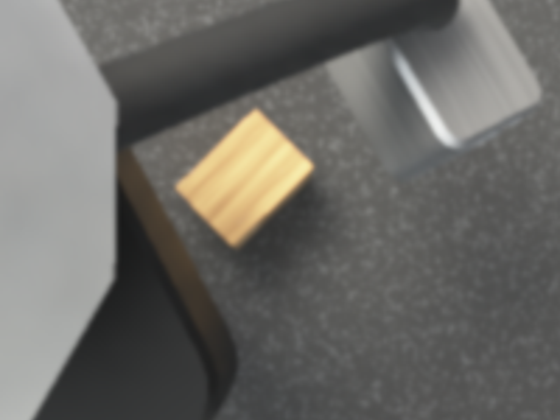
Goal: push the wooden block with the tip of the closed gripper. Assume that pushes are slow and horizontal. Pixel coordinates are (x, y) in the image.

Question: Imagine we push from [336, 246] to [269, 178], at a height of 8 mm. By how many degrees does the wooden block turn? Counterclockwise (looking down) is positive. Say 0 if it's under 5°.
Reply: 35
